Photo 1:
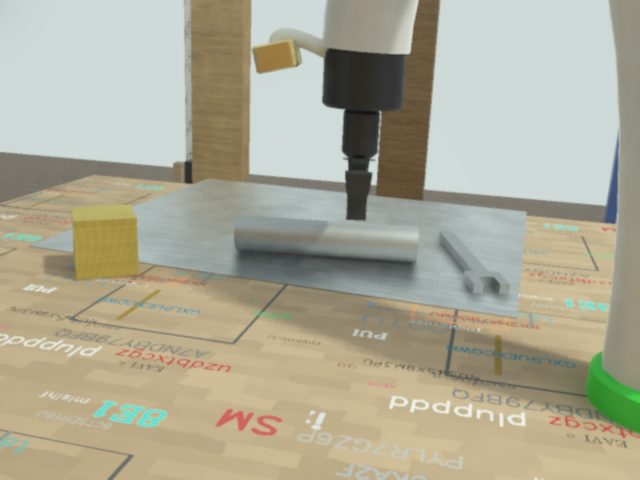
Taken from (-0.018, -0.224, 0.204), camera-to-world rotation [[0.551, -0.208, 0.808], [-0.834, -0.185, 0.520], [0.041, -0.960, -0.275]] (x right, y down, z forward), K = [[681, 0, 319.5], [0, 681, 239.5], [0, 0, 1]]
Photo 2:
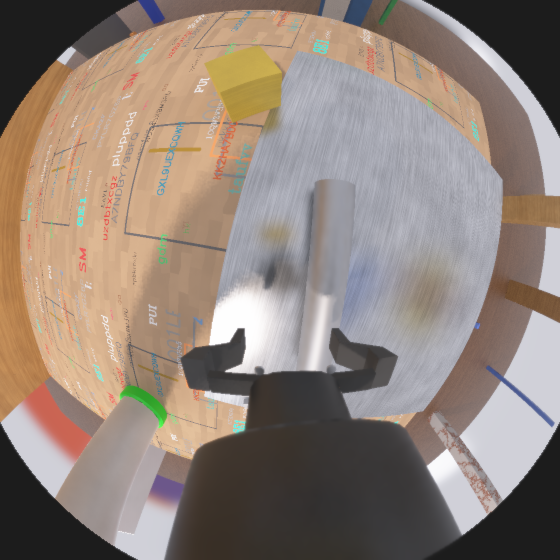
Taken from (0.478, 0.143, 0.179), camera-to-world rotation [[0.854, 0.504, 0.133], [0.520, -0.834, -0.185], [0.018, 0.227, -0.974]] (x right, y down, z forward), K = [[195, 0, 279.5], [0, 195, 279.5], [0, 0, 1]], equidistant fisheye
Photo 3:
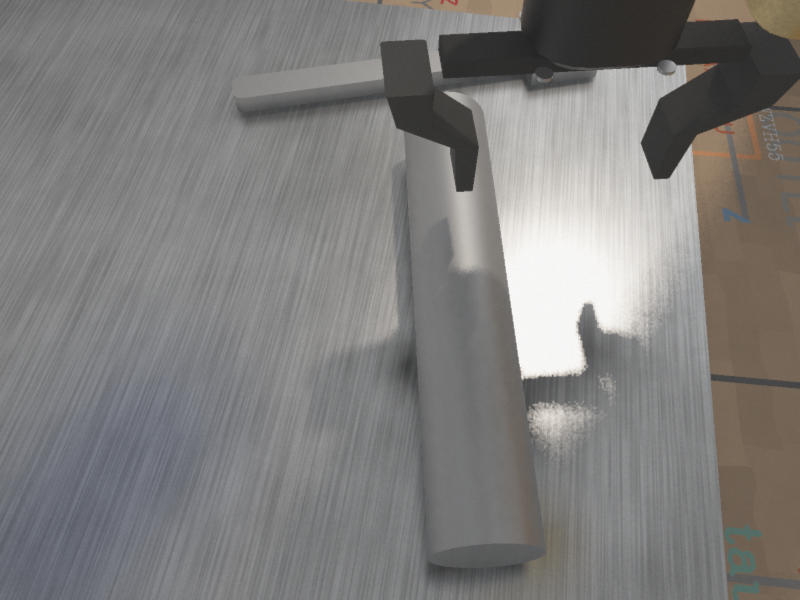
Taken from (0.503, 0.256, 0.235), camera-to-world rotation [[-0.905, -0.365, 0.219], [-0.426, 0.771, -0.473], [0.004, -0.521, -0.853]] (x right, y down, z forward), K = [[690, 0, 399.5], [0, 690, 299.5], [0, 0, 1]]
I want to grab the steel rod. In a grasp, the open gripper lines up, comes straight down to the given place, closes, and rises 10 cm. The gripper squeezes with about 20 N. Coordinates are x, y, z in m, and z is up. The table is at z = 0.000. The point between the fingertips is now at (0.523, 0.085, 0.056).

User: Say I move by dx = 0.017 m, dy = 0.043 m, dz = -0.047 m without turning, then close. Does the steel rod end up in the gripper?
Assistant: Yes.

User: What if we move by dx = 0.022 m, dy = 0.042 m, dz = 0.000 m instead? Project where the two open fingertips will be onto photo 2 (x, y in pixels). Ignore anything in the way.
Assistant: (303, 307) and (383, 306)

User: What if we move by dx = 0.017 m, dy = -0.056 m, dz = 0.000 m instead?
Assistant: (234, 391) and (305, 393)

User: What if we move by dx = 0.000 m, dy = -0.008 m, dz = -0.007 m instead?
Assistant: (242, 341) and (321, 341)
